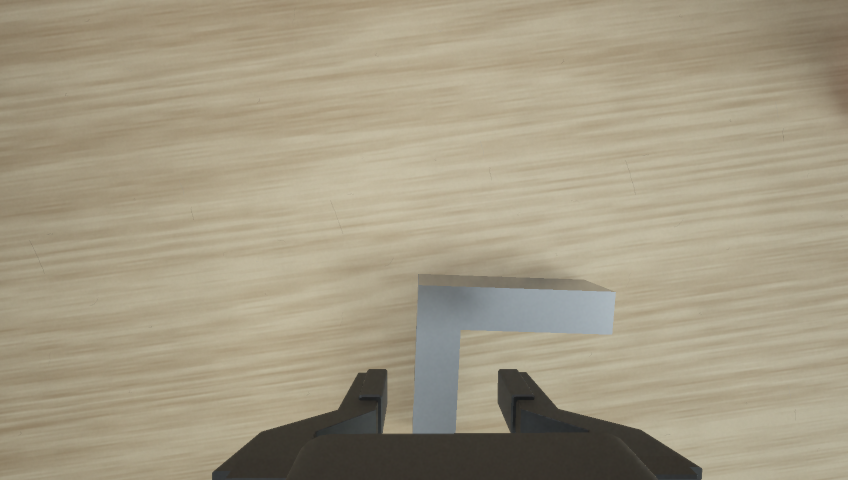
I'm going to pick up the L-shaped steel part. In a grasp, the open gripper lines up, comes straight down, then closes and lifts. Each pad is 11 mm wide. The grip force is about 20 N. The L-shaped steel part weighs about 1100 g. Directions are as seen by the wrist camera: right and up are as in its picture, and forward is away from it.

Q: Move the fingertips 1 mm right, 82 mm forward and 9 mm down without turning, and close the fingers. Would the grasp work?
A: Yes
